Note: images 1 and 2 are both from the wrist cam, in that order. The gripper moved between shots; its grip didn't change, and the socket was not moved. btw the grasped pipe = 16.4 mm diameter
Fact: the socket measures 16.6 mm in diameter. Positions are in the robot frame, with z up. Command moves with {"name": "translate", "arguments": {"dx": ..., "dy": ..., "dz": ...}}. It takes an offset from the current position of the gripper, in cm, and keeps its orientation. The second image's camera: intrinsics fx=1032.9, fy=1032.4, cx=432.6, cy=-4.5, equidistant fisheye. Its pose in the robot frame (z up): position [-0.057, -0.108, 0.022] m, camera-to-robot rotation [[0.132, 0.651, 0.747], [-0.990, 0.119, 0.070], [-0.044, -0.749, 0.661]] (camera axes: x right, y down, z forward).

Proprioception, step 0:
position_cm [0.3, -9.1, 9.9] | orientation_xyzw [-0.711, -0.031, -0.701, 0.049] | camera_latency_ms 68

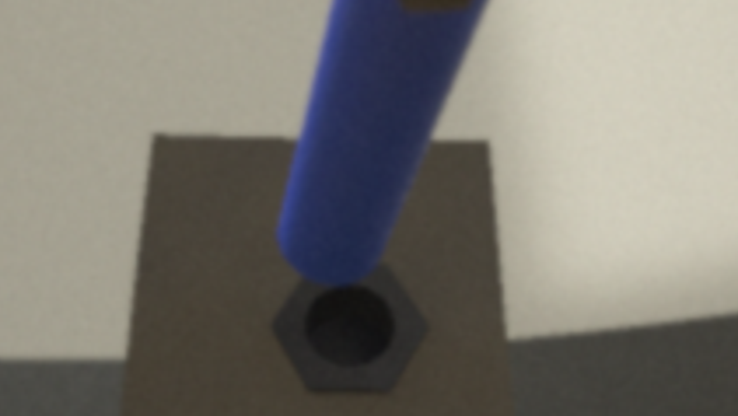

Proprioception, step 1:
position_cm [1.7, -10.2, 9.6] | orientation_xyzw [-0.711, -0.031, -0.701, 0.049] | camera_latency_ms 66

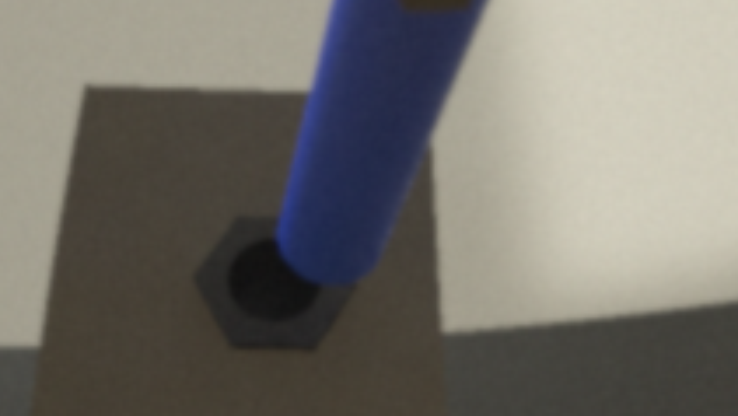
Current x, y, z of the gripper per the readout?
[1.7, -10.2, 9.6]

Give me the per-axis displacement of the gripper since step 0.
[1.4, -1.1, -0.3]
